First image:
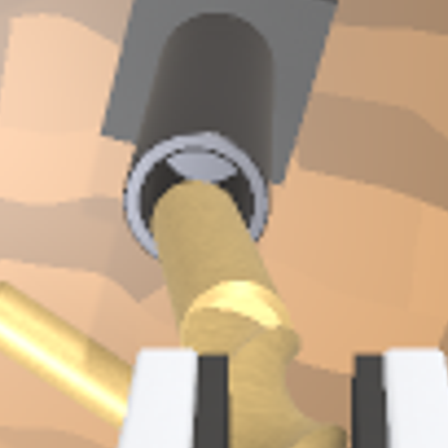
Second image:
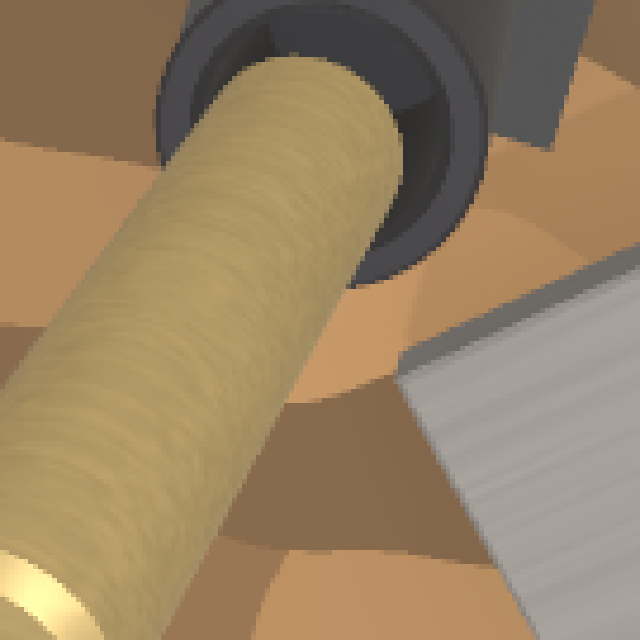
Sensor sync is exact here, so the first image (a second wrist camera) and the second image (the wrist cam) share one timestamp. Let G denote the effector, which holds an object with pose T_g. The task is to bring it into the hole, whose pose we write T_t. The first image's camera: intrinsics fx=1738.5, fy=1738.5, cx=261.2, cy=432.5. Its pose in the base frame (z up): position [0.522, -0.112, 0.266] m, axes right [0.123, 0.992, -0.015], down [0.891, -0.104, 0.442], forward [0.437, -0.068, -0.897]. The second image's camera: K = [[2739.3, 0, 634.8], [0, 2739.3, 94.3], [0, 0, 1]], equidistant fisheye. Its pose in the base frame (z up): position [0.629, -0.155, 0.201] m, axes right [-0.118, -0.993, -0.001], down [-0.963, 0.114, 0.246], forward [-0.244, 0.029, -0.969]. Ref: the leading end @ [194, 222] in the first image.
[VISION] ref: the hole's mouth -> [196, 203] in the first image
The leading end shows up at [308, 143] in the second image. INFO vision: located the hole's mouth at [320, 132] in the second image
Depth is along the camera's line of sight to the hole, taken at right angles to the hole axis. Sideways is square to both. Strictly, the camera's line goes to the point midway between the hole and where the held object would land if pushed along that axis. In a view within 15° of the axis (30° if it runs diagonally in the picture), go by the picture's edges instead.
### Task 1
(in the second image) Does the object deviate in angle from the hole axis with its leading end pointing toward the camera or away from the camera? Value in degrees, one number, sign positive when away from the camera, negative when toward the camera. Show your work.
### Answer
If it were straight, the object would be seen about 17° from end-on
It's seen about 26° from end-on
Its rear end leans 26 - 17 = 9° away from the camera, so its leading end points toward the camera
Final answer: -9

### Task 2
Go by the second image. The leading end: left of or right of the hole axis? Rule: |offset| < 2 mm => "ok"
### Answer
ok

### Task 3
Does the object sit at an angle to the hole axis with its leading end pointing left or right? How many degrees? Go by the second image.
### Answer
right, 4°
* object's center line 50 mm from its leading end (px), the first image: [235, 331]
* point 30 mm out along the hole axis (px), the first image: [183, 290]
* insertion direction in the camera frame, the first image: [0.02, -0.44, 0.90]
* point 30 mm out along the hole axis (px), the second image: [246, 304]
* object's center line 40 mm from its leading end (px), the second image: [76, 512]
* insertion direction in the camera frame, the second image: [0.00, -0.25, 0.97]
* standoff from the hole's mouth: 5.0 mm
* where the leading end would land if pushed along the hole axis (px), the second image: [319, 119]
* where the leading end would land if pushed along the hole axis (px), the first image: [196, 209]

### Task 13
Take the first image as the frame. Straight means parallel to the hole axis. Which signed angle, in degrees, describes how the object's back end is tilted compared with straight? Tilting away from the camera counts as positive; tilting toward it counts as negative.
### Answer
-8°

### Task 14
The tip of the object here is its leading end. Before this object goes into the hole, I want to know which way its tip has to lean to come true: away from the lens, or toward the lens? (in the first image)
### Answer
Toward the lens
